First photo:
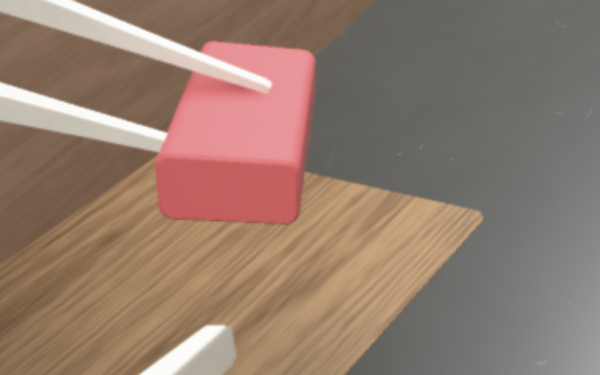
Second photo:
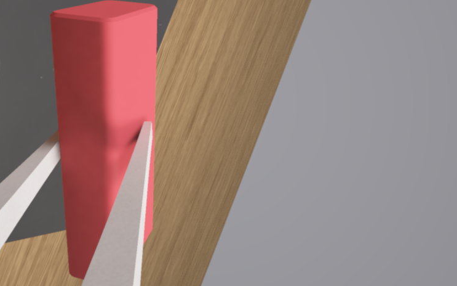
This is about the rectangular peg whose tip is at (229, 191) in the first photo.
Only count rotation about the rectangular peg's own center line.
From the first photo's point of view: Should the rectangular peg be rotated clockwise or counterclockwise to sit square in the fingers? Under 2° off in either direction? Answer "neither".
clockwise

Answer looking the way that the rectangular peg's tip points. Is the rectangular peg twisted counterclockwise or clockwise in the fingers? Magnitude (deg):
15° clockwise

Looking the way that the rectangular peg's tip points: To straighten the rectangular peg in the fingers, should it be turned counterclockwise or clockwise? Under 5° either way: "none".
counterclockwise

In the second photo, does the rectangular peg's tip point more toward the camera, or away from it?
away
